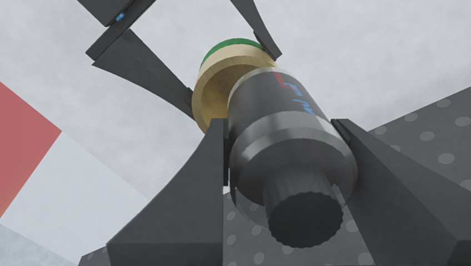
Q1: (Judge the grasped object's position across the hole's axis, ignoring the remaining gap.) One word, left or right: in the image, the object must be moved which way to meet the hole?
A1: left
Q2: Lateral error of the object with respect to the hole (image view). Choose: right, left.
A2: Right
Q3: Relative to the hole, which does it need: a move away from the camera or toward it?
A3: away
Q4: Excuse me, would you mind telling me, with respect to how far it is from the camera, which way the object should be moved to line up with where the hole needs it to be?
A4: Farther from the camera
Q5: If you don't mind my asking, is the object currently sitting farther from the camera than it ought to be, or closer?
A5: closer
